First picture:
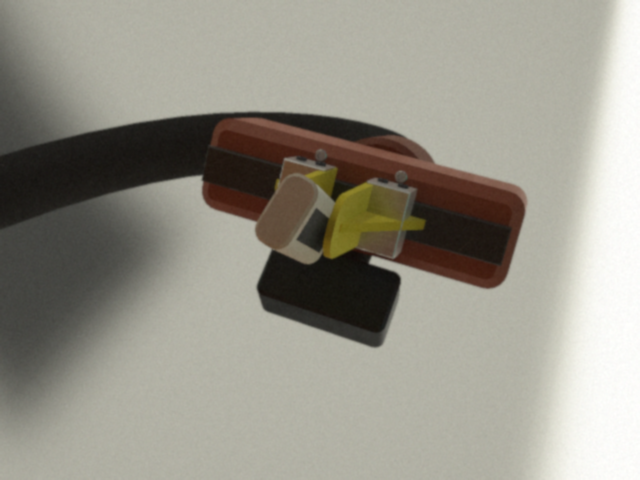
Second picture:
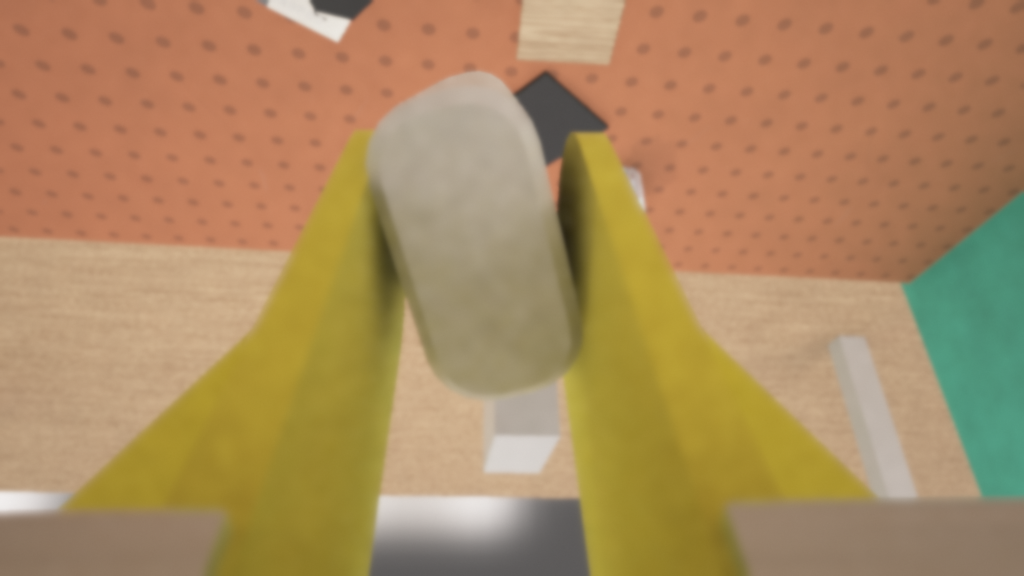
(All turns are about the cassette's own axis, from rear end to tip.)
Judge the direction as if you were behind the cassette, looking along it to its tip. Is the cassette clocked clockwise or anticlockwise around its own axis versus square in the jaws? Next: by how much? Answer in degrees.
anticlockwise, 15.2°
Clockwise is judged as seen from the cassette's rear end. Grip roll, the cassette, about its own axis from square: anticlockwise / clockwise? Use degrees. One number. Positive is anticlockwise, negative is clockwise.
15.2
